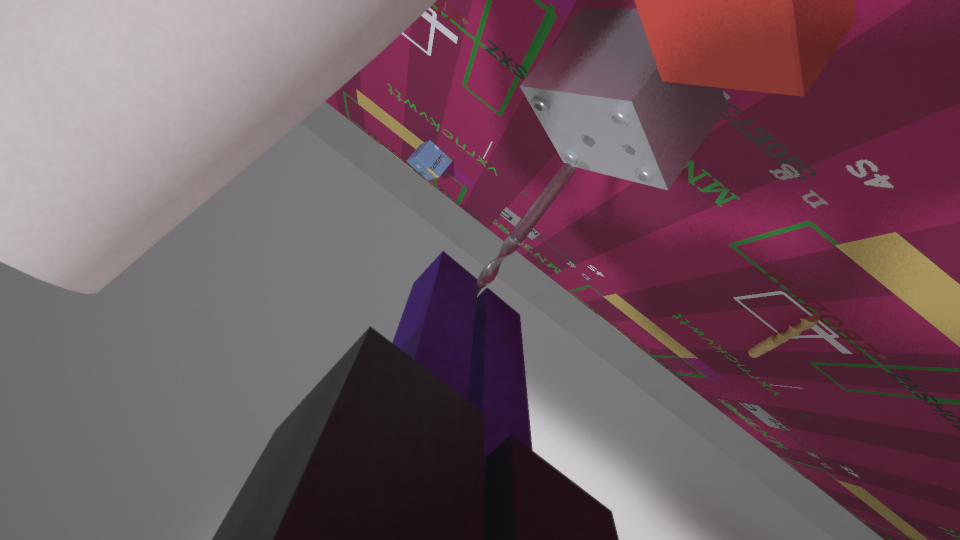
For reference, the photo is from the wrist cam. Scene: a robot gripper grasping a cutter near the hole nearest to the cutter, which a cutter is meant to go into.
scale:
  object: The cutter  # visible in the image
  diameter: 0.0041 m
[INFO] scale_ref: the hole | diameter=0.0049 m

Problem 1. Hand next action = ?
It's lined up and straight, so slide it straight in.
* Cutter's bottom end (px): [570, 166]
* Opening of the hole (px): [588, 141]
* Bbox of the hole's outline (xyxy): [581, 134, 596, 147]
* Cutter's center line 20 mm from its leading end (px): [528, 221]
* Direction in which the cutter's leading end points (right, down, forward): [0.60, -0.78, 0.19]
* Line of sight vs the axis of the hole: 63°
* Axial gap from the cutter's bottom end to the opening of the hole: 9.5 mm
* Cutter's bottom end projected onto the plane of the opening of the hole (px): [589, 141]
